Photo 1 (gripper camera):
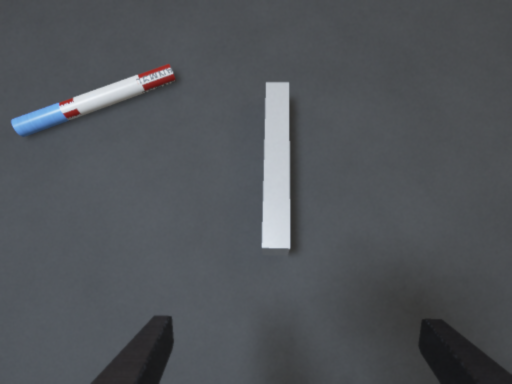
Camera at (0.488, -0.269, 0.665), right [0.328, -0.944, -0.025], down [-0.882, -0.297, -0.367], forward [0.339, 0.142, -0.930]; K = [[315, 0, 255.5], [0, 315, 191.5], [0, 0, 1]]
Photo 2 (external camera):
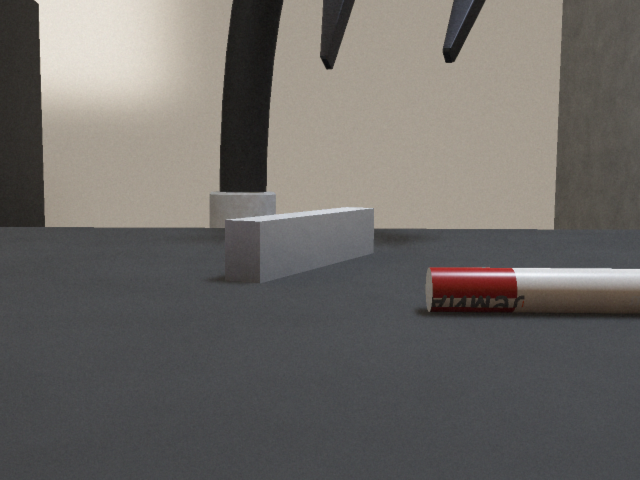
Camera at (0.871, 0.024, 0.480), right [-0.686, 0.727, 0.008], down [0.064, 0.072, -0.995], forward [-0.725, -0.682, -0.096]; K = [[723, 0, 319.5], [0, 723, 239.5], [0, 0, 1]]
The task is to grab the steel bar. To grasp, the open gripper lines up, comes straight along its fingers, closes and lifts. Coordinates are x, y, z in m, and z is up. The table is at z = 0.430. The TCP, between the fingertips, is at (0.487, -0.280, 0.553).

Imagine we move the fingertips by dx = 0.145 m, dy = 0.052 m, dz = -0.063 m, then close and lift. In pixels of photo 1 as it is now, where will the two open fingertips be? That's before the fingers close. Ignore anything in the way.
(216, 84) and (332, 83)

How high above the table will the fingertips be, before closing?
0.059 m

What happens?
The fingers miss it, and close on air.
